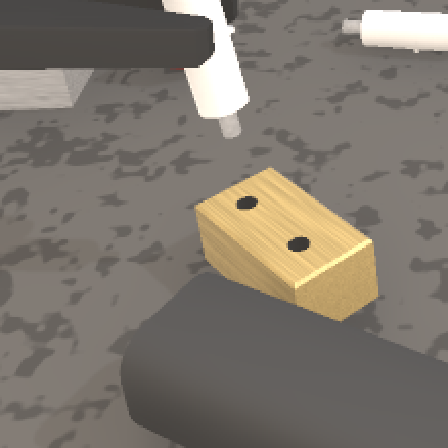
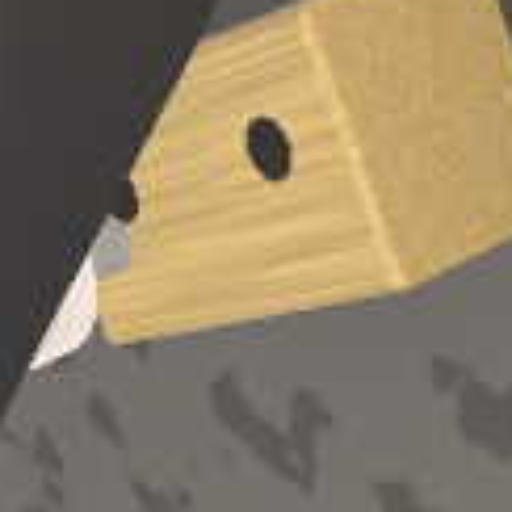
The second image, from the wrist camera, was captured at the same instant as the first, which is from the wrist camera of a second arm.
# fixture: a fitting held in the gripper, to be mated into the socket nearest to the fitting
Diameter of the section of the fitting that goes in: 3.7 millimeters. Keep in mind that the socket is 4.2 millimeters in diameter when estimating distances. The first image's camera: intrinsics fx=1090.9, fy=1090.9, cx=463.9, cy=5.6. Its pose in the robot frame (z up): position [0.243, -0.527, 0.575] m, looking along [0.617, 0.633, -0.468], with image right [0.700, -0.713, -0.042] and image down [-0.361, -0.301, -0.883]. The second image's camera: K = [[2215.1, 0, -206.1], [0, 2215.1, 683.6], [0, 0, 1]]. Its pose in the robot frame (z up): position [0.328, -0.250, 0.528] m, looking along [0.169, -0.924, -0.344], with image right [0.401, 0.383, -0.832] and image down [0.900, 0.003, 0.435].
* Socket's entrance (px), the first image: x=246, y=203
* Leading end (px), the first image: x=232, y=133
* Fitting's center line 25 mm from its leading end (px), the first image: x=196, y=18
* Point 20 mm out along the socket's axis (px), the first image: x=232, y=119
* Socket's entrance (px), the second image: x=268, y=149
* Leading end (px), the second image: x=110, y=243
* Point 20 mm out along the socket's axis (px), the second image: x=18, y=265
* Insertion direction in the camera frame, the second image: [0.83, -0.44, 0.34]
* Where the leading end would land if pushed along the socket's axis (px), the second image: x=298, y=155
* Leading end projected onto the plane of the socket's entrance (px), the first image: x=243, y=195
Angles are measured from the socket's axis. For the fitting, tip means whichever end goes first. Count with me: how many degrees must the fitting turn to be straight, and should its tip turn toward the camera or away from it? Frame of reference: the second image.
10 degrees, toward the camera.
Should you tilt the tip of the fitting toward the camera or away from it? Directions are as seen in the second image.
toward
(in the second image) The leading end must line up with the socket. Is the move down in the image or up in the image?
Up
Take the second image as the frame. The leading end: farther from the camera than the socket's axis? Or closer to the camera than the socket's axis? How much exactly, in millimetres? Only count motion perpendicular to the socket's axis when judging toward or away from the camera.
Closer, 2.5 mm
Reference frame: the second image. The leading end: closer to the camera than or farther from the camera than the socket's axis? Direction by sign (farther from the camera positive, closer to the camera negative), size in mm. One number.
-2.5
